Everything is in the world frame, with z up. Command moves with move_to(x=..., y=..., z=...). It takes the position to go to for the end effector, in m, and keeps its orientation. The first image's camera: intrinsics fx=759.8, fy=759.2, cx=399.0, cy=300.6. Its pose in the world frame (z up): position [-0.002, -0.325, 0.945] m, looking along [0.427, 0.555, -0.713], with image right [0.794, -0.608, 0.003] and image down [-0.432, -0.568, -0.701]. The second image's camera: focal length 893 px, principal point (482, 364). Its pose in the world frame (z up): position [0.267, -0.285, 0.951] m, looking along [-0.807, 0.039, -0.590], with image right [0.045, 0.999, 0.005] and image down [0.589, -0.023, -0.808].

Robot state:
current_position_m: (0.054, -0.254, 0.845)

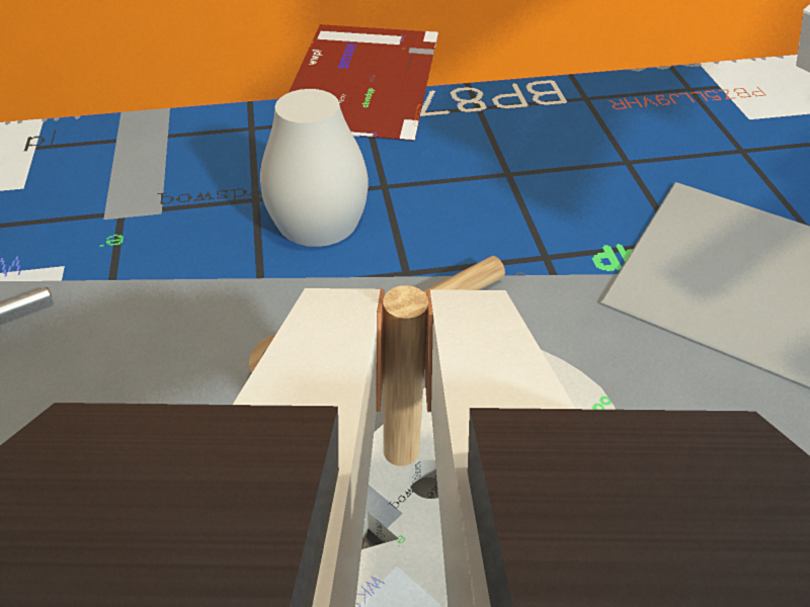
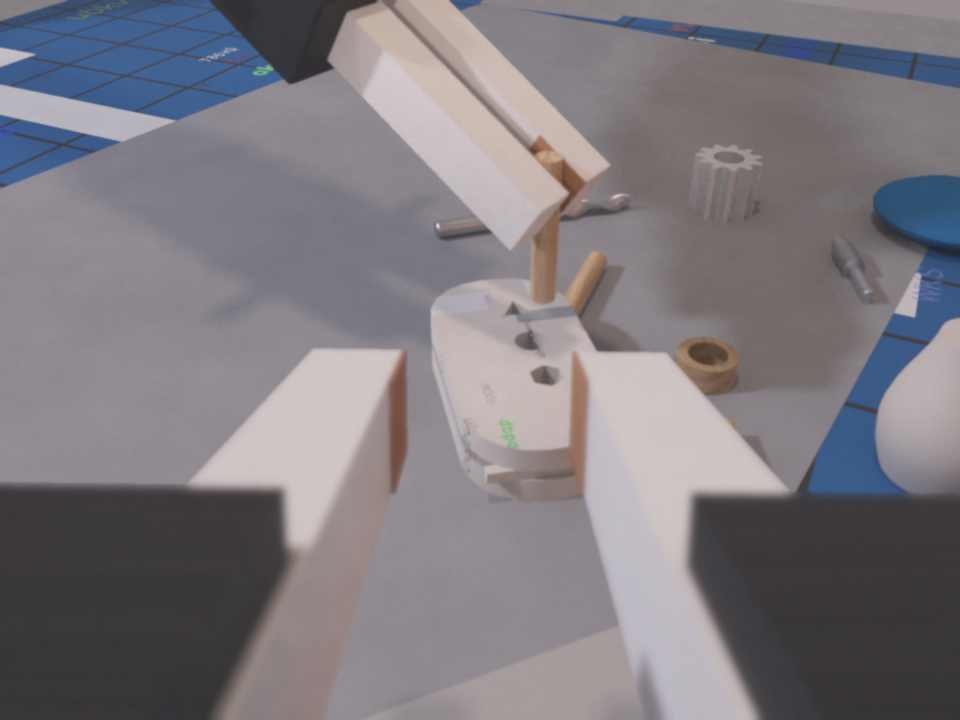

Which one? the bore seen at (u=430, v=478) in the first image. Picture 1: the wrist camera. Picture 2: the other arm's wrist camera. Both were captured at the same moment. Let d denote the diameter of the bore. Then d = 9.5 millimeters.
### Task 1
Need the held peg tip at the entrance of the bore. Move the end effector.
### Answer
move_to(x=0.059, y=-0.257, z=0.833)
